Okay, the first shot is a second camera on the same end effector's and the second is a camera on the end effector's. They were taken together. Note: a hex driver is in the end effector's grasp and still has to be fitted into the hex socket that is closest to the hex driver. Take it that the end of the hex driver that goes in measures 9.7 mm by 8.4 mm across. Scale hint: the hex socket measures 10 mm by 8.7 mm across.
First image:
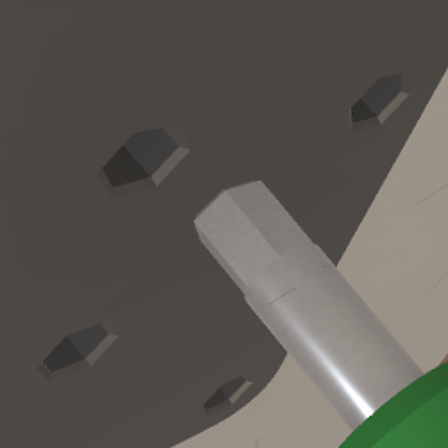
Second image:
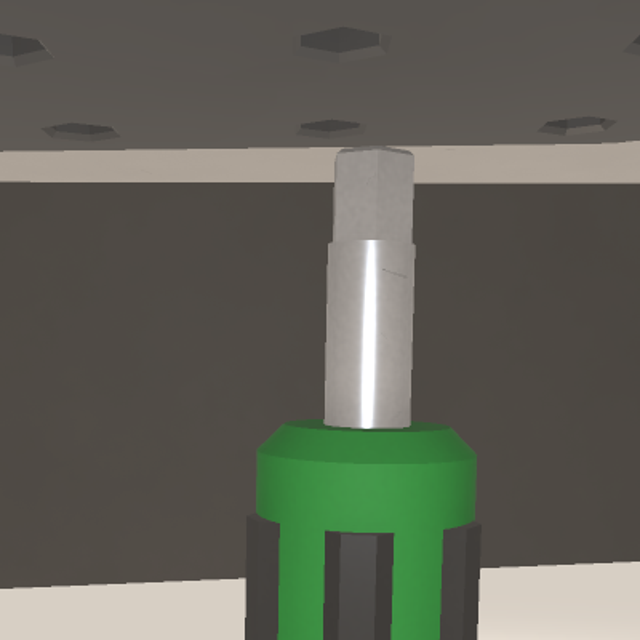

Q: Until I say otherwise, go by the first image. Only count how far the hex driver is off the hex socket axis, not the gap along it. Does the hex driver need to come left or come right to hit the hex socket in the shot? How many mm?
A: Left, 3.5 mm
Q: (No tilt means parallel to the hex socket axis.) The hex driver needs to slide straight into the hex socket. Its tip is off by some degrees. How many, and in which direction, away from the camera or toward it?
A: 2 degrees, toward the camera.
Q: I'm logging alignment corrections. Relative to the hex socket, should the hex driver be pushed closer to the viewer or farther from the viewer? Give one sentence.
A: It should be pushed farther from the viewer.
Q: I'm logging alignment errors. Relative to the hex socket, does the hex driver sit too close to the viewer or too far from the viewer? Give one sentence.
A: It sits too close to the viewer.
